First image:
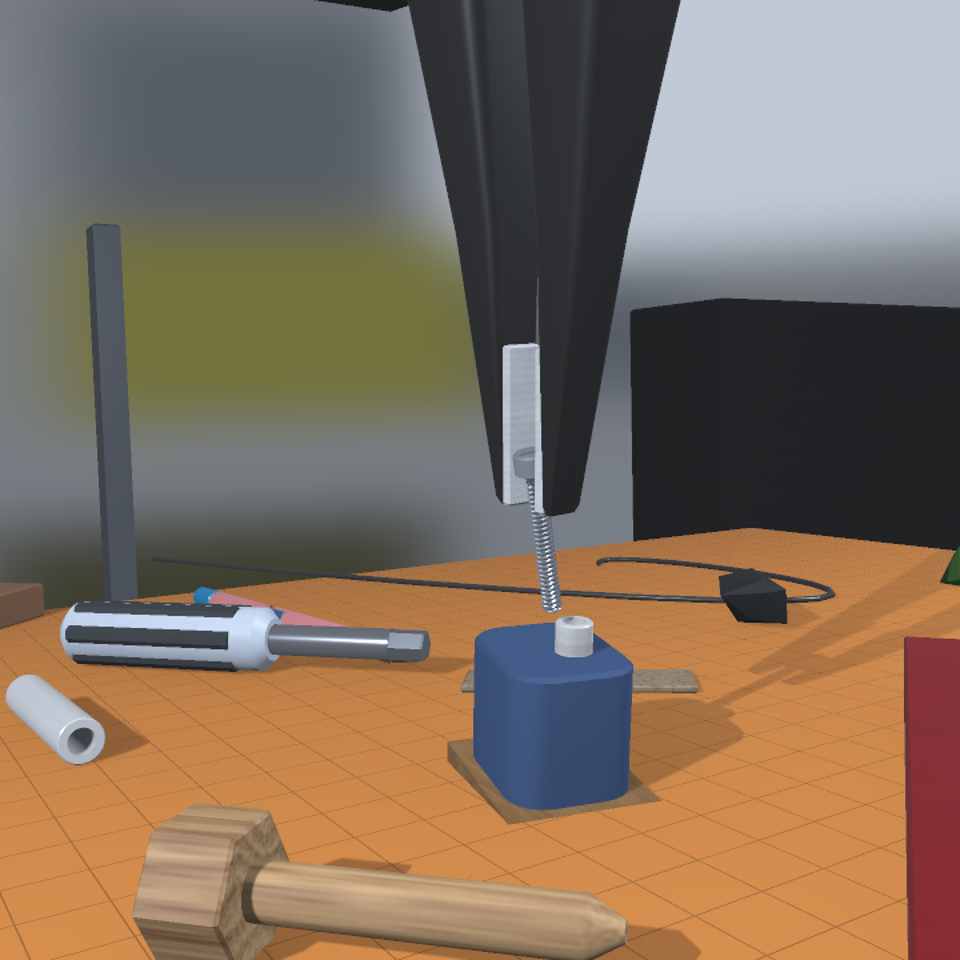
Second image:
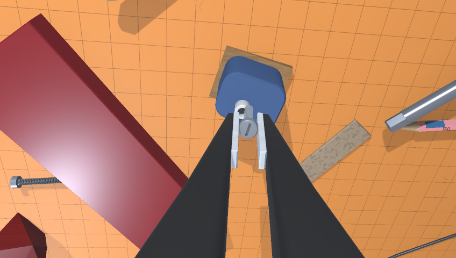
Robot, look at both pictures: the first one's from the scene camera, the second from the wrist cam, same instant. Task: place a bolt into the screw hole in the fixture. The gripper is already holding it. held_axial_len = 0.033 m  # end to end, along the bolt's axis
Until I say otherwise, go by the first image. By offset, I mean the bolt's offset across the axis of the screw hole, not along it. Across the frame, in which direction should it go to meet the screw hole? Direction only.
right
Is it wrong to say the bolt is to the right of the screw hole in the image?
Yes
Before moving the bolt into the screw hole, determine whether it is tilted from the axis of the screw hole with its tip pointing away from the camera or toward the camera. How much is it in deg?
away, 9°
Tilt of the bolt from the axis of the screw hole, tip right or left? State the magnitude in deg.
right, 8°
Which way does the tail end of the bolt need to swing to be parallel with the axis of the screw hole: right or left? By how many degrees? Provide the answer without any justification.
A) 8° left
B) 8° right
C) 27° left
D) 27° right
B
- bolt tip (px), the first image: (552, 608)
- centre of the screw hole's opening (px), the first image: (574, 620)
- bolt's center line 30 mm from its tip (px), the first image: (533, 464)
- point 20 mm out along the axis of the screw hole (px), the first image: (577, 521)
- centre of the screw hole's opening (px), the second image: (242, 112)
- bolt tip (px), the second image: (248, 108)
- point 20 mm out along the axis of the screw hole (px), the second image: (241, 133)
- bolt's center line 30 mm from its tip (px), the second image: (248, 127)
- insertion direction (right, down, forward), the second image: [0.04, -0.49, 0.87]
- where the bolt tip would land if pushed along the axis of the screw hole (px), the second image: (248, 106)
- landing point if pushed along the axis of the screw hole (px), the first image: (552, 619)
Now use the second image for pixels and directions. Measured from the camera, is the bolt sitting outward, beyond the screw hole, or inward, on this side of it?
Inward
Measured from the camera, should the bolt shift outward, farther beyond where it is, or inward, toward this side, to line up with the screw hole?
Outward
